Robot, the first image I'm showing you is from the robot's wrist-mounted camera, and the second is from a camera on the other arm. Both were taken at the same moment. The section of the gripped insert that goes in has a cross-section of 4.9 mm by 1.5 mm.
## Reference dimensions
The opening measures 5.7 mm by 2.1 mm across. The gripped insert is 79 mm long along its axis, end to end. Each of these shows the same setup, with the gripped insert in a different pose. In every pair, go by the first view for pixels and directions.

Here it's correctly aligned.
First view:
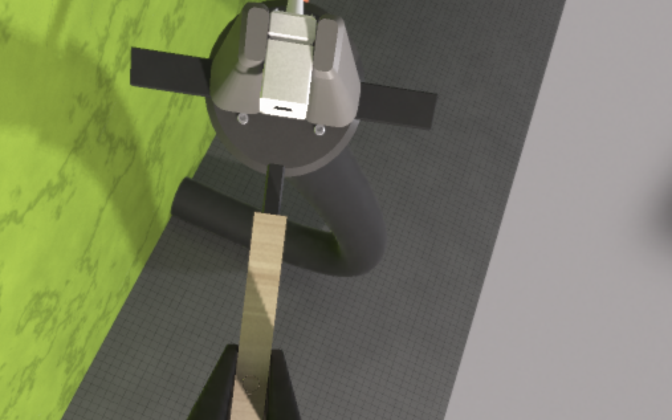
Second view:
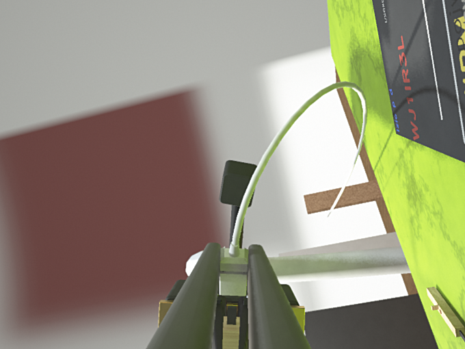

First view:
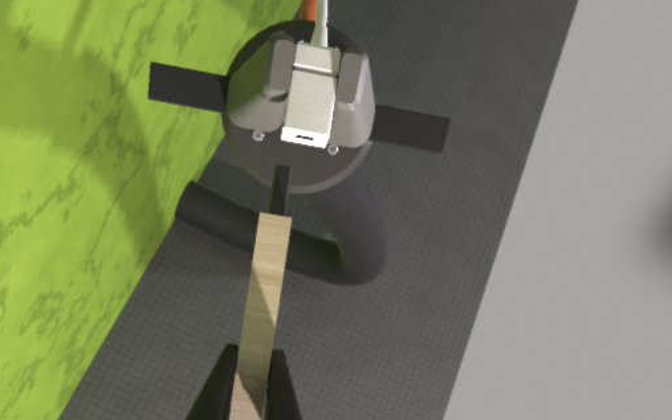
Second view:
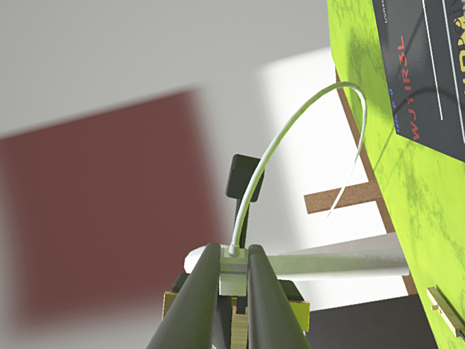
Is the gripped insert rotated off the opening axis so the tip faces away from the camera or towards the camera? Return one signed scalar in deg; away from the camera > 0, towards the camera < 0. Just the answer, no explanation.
0

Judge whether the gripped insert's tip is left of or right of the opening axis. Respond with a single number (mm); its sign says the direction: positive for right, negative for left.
-4.5

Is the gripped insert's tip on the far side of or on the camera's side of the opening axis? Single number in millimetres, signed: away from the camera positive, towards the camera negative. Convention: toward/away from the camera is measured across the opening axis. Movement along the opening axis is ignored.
-2.8
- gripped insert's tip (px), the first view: [283, 166]
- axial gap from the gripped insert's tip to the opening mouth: 9.7 mm
